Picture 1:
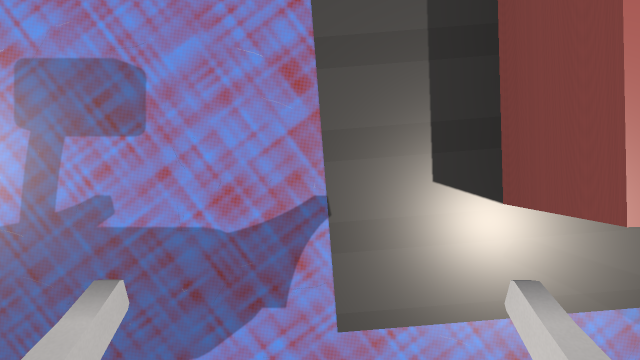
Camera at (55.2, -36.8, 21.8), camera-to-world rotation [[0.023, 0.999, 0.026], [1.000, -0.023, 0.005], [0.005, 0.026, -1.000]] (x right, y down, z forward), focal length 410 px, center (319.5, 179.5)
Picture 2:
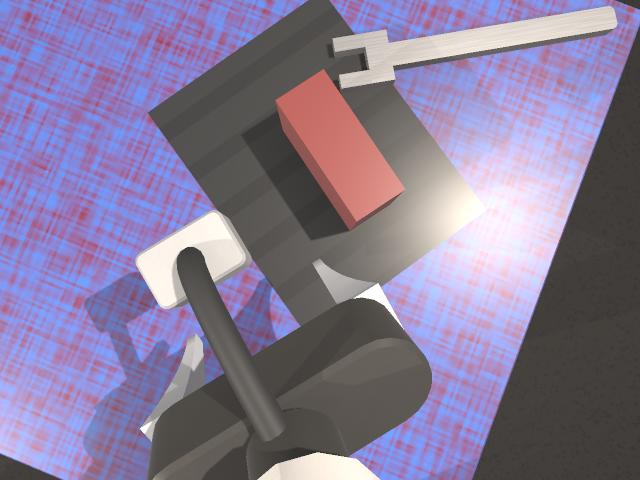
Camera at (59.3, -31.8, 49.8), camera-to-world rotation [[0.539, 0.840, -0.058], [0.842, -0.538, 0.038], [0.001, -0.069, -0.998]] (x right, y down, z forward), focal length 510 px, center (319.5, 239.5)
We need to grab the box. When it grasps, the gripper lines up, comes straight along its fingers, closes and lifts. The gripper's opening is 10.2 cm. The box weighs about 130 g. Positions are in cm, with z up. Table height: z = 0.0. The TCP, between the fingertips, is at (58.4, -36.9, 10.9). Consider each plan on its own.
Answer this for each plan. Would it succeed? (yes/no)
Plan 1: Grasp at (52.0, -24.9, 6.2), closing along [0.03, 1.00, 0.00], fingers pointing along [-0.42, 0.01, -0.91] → yes
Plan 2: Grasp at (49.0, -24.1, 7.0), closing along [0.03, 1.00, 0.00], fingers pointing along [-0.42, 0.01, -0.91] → yes
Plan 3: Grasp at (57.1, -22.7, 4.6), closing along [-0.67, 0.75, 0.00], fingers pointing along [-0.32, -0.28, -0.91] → no
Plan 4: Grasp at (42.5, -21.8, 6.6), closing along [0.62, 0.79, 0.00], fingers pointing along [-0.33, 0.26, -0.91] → no
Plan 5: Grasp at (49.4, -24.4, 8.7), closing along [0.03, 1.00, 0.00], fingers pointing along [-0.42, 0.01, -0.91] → yes
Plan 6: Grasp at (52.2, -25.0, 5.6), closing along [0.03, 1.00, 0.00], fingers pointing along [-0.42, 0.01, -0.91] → yes
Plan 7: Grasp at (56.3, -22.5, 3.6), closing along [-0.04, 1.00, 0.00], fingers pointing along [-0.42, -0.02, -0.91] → yes
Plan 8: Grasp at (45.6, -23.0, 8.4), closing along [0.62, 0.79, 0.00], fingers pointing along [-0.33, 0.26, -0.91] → no
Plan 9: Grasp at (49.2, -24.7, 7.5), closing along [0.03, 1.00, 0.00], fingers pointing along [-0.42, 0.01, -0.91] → yes
